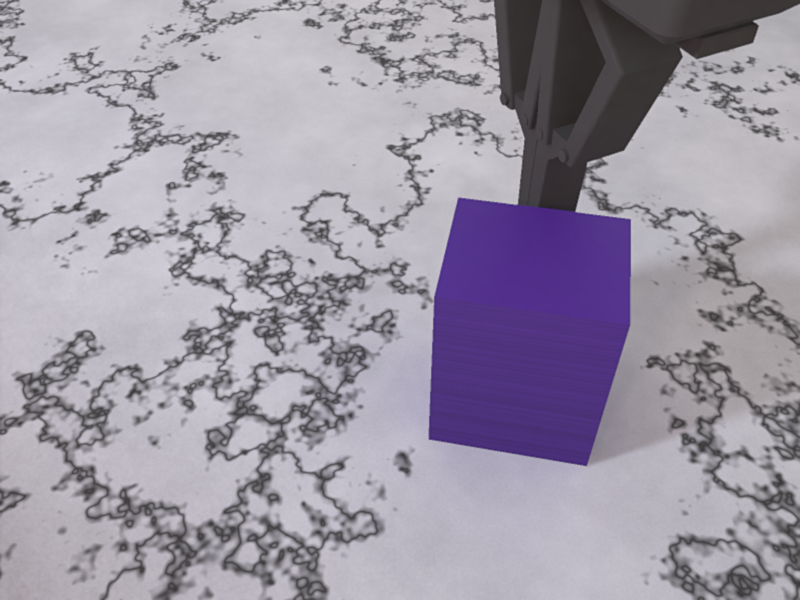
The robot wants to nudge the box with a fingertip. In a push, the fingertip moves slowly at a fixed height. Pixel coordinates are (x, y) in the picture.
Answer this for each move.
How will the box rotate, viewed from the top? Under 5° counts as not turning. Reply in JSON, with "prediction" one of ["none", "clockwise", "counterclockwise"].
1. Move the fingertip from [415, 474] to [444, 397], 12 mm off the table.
{"prediction": "clockwise"}
